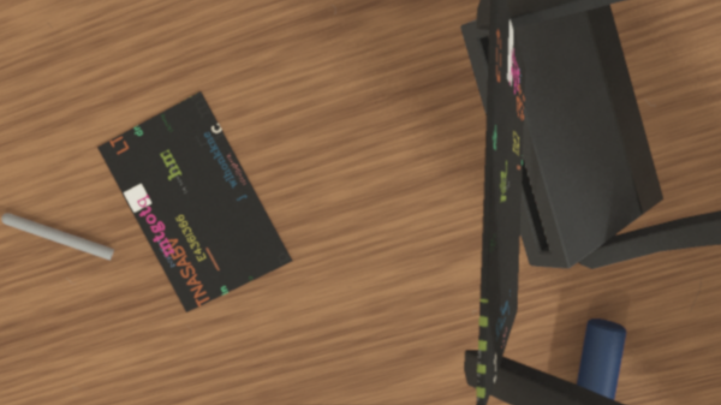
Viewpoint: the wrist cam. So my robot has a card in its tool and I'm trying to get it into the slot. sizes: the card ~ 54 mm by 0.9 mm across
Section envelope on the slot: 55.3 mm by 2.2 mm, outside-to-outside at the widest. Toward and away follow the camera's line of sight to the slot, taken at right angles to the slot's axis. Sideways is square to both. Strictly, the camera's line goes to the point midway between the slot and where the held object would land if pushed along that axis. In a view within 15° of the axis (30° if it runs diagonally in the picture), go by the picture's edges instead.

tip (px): x=519, y=188
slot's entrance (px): x=513, y=145
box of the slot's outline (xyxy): [478, 37, 548, 251]
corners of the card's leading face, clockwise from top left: x=520, y=75, x=525, y=74, x=517, y=304, x=513, y=304
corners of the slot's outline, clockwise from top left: x=478, y=39, x=486, y=37, x=548, y=251, x=539, y=251
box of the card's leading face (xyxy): [513, 74, 525, 304]
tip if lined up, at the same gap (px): x=474, y=167
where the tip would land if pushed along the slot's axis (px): x=558, y=165

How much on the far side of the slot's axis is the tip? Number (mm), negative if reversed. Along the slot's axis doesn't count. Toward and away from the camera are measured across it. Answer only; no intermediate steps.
-6.7

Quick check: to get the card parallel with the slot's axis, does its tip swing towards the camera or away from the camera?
towards

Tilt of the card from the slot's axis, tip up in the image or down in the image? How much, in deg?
down, 2 degrees

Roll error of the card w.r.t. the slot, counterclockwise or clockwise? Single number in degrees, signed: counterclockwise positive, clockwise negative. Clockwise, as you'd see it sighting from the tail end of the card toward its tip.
-11

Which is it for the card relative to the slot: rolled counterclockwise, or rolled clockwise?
clockwise
